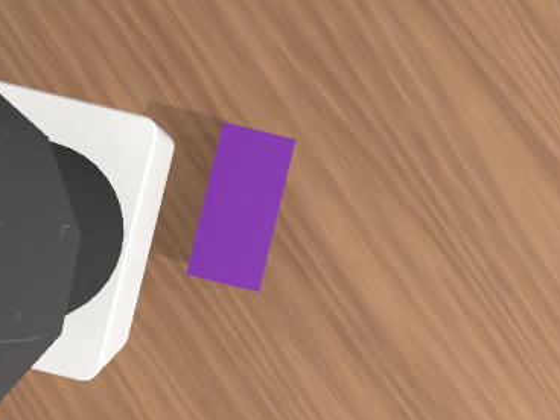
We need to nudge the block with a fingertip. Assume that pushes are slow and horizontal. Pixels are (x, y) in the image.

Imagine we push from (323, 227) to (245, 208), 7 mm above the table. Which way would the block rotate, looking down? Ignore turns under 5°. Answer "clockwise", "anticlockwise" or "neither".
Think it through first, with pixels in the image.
In the image, it goes mostly left.
The center of mass is at (241, 207).
The push's line passes through the center of mass.
Pushing left, through the center of mass, slides it with almost no turn.
Answer: neither
